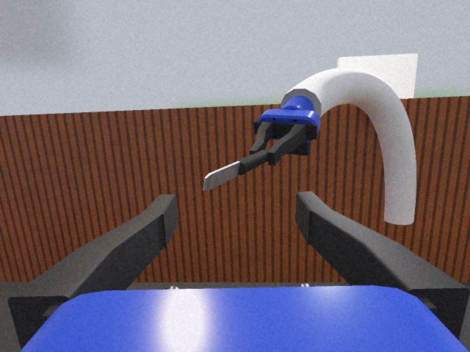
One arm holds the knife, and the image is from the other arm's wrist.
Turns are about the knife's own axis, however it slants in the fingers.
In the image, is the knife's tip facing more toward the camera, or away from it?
Toward
